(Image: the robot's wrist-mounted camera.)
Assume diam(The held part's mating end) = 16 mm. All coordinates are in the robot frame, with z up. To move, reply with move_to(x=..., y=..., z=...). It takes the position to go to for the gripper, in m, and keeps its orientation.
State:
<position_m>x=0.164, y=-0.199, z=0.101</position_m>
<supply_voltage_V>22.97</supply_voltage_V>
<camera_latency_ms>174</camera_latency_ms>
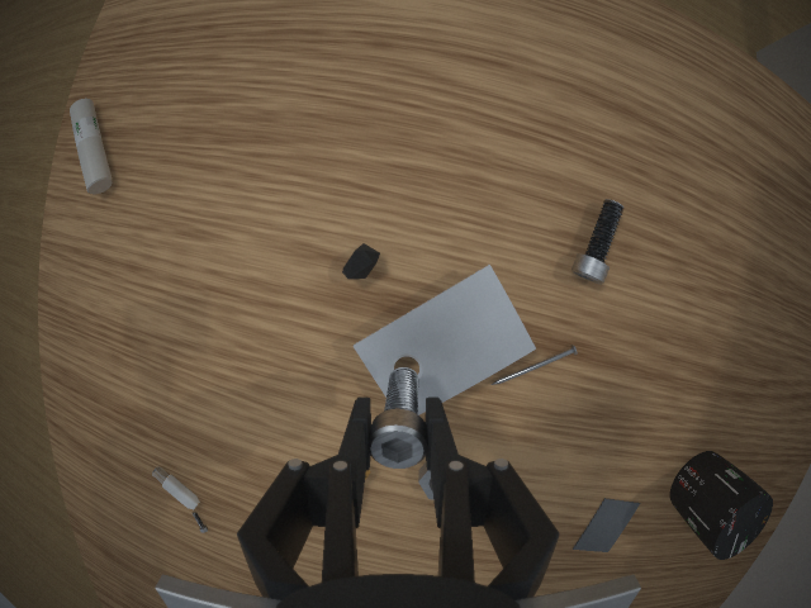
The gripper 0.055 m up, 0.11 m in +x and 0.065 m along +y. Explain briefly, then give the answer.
Now at x=0.164, y=-0.199, z=0.101
Move by x=0.110, y=0.065, z=0.055
x: 0.164 + 0.110 = 0.274
y: -0.199 + 0.065 = -0.134
z: 0.101 + 0.055 = 0.156
So: move_to(x=0.274, y=-0.134, z=0.156)
